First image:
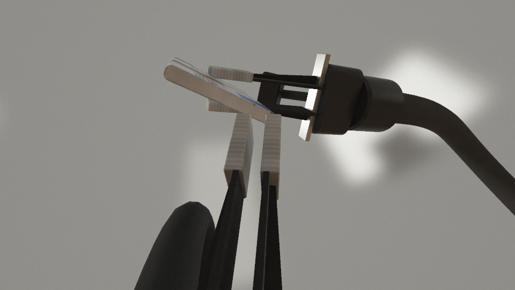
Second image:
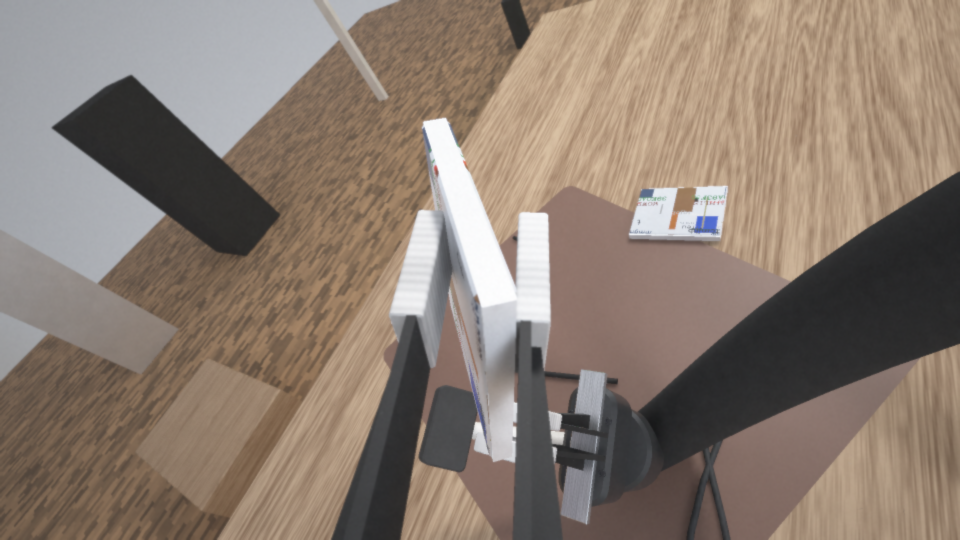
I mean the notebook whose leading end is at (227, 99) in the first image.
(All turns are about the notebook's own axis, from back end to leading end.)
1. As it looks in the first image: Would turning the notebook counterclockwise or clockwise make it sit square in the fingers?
Counterclockwise
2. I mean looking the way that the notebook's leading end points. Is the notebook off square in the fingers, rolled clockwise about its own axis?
No
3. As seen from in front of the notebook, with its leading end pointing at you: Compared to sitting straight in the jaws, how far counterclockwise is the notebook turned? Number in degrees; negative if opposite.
-19
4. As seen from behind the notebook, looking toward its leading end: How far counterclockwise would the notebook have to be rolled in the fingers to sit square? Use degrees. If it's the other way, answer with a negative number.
-19
